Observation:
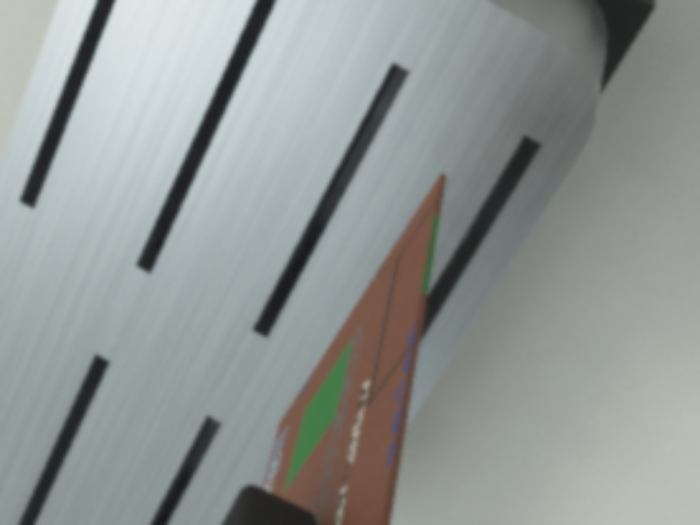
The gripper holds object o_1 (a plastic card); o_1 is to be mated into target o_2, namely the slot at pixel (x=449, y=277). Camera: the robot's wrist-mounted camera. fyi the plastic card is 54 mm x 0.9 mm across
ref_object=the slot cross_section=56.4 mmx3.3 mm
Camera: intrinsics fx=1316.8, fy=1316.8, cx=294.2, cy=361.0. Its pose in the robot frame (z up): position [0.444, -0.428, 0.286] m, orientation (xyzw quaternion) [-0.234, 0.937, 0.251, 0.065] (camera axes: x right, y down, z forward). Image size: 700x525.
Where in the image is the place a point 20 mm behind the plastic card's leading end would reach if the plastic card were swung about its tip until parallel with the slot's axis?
(328, 366)

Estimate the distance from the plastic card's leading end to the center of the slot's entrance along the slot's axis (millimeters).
28.8

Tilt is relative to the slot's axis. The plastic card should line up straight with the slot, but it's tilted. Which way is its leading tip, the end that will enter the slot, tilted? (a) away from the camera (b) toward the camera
b

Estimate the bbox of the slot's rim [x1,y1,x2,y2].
[368, 134, 542, 403]

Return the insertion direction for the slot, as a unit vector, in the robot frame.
[0.00, 0.00, -1.00]

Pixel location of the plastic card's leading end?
(356, 308)

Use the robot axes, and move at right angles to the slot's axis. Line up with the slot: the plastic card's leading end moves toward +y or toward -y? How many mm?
0.8 mm +y

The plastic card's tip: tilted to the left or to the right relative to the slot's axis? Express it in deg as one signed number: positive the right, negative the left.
-7

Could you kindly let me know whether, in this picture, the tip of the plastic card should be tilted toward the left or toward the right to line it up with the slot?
The tip should be tilted toward the right.

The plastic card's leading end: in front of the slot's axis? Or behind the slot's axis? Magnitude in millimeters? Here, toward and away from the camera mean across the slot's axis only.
2.0 mm in front

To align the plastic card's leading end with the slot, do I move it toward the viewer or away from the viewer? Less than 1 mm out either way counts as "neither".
Away

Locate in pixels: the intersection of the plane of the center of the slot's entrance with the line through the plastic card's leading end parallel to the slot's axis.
(389, 240)

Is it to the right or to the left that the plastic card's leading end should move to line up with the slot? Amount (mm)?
11.9 mm right

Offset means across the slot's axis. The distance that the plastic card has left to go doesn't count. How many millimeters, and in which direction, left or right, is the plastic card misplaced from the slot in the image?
11.9 mm, left

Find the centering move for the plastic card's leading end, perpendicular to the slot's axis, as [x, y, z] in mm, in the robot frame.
[-12.1, 0.8, 0.0]

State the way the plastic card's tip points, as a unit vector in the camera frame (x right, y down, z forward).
[0.17, -0.59, 0.79]

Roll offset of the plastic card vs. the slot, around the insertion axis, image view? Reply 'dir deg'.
cw 2

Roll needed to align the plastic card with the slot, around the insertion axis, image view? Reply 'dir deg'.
ccw 2
